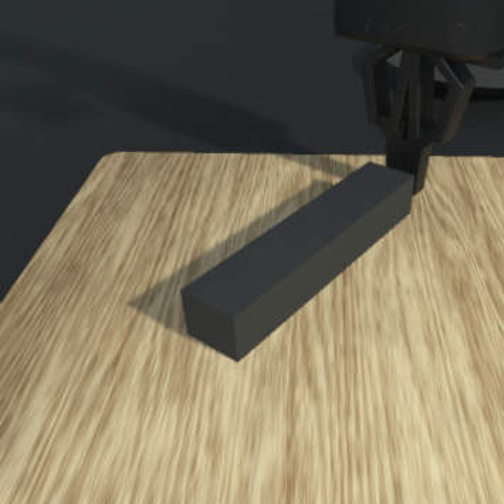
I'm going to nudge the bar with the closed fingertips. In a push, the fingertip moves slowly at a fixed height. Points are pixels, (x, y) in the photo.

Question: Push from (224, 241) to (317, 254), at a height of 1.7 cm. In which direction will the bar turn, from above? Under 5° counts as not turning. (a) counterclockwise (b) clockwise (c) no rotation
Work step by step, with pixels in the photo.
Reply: In the photo, it goes mostly right.
The center of mass is at (314, 245). Projected to the push's height, it's at (314, 239).
The push's line passes below the center of mass.
Pushing right, below the center of mass, turns it counterclockwise.
Answer: a
